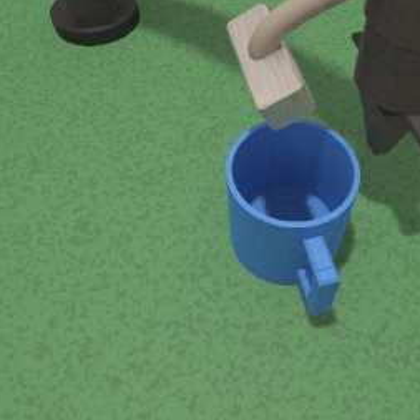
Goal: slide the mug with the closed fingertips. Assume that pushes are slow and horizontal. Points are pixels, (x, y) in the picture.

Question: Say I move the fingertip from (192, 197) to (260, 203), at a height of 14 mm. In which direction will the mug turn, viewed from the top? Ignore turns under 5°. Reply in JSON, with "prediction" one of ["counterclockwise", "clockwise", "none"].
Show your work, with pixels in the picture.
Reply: In the picture, it goes mostly right.
The center of mass is at (290, 215). Projected to the push's height, it's at (288, 229).
The push's line passes above the center of mass.
Pushing right, above the center of mass, turns it clockwise.
Answer: {"prediction": "clockwise"}
